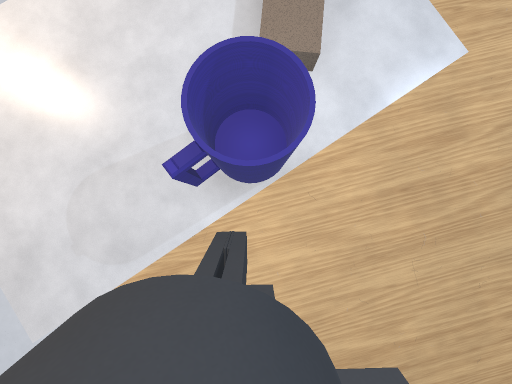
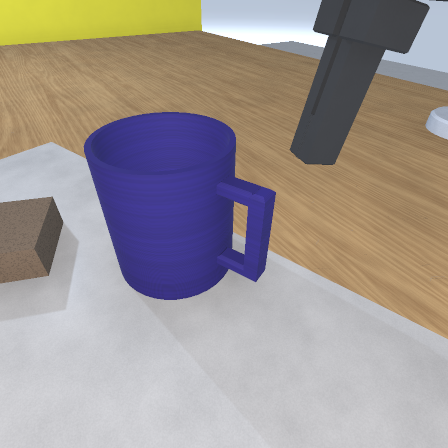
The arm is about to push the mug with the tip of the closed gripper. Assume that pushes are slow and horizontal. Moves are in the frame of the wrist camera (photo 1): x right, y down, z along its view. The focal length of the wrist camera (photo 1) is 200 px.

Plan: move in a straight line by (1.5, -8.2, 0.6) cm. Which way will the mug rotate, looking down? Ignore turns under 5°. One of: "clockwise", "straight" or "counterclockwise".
counterclockwise

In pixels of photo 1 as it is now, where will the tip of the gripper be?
(254, 129)

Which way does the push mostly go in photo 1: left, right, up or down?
up
